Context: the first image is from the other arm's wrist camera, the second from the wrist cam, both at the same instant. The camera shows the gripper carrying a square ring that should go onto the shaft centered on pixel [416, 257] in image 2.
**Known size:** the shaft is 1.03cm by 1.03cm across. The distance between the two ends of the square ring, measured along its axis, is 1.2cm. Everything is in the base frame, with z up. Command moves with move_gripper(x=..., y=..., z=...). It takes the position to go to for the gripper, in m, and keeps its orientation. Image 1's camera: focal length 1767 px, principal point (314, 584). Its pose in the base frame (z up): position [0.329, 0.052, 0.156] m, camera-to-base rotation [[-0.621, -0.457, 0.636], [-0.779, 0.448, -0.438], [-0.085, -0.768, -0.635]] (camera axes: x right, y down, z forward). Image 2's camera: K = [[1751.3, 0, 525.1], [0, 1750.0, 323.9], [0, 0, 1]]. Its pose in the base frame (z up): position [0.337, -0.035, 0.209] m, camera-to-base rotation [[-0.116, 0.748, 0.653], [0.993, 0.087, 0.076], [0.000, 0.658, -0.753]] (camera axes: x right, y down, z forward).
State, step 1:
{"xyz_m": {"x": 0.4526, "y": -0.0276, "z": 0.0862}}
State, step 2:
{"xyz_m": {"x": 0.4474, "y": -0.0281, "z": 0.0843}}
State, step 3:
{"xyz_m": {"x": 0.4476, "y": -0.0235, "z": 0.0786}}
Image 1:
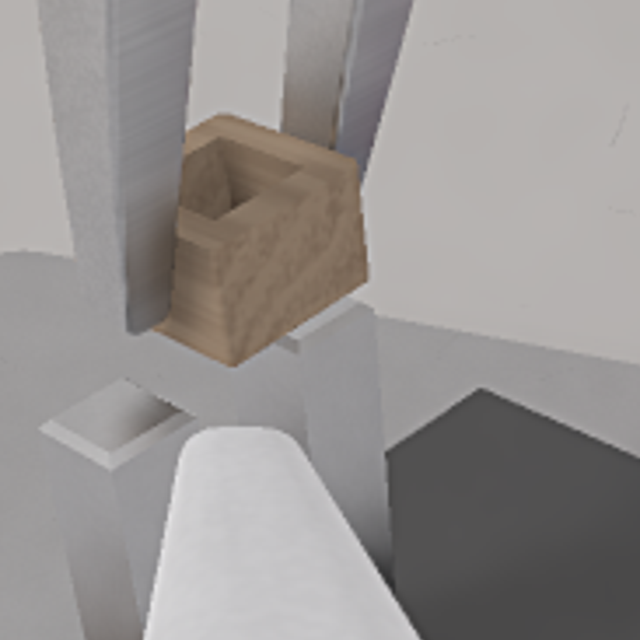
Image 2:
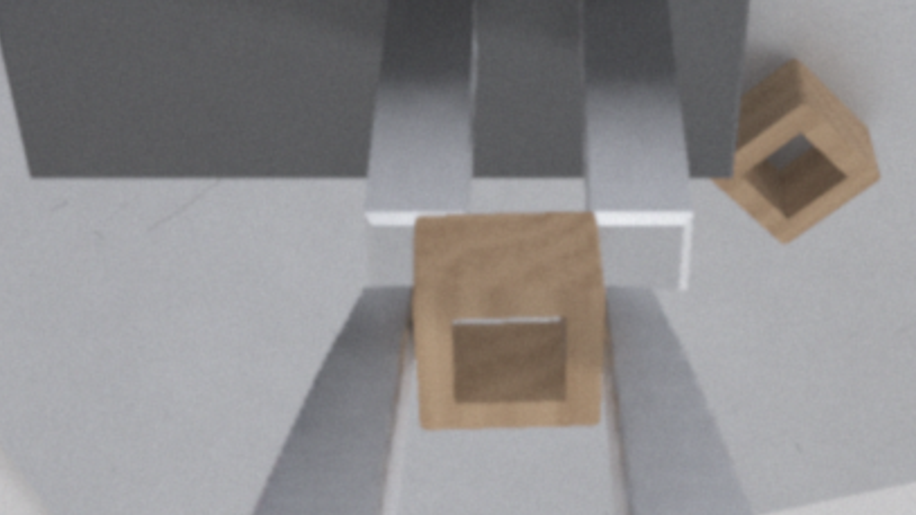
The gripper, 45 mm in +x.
move_gripper(x=0.4926, y=-0.0235, z=0.0786)
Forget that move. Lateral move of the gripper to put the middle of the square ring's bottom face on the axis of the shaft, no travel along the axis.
move_gripper(x=0.4510, y=-0.0325, z=0.0786)
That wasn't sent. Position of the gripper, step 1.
{"x": 0.4526, "y": -0.0276, "z": 0.0862}
